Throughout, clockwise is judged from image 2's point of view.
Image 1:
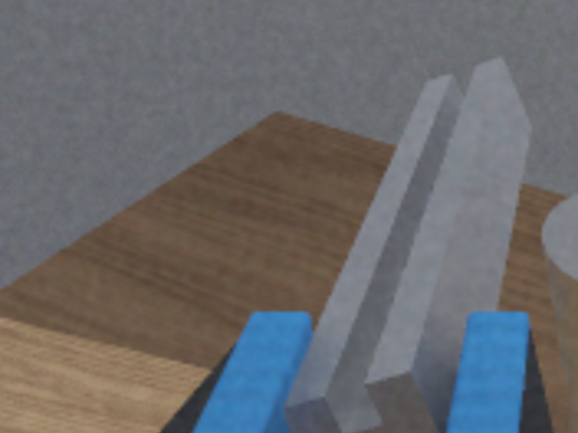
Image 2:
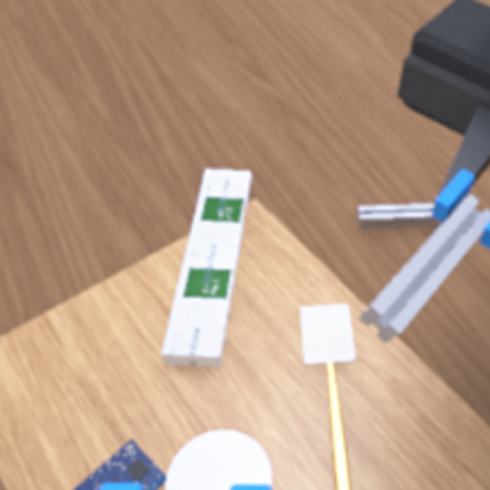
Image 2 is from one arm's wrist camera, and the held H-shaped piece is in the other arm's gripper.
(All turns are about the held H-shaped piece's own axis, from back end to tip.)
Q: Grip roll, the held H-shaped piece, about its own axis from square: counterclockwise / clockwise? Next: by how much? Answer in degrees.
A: clockwise, 19.7 degrees
